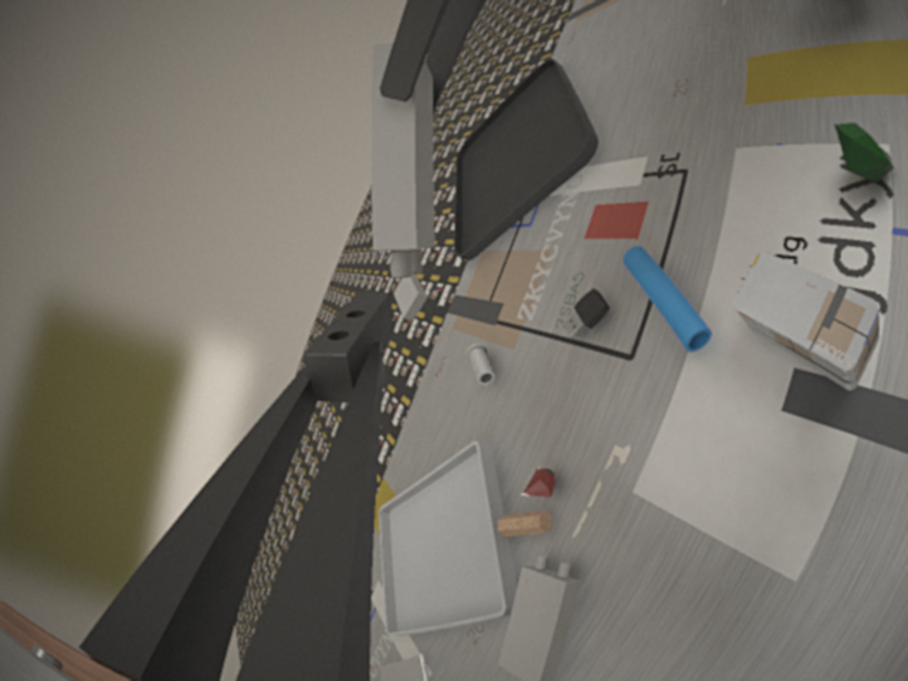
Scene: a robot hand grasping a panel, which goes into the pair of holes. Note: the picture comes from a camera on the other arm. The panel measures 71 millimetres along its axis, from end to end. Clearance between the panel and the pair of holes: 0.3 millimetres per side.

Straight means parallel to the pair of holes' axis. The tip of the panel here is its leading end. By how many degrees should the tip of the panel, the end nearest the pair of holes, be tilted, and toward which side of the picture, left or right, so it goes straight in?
5° to the right
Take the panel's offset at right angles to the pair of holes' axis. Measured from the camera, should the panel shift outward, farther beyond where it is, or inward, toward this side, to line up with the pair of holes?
Inward
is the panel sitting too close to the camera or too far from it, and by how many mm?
too far from the camera, 1.8 mm
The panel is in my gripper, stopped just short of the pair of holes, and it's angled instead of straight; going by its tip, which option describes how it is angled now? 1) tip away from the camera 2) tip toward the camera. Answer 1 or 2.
2
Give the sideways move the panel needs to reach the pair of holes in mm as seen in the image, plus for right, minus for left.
-21.0 mm
